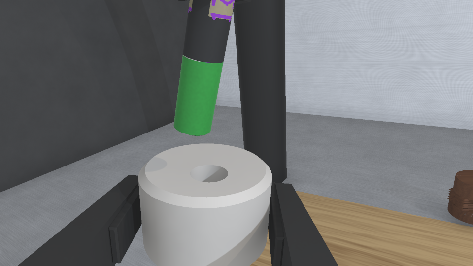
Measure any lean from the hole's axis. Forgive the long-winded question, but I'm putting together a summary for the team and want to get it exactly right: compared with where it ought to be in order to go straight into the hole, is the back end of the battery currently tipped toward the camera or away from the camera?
Toward
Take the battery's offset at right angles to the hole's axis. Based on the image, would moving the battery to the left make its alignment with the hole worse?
Yes
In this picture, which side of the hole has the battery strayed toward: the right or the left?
It has strayed toward the left.
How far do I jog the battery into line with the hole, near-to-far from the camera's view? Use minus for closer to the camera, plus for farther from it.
-3.2 mm
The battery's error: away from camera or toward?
Away from the camera.
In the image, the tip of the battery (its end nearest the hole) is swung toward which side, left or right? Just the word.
left
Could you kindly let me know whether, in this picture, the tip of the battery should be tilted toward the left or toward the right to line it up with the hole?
The tip should be tilted toward the right.
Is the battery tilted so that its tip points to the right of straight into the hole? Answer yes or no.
no
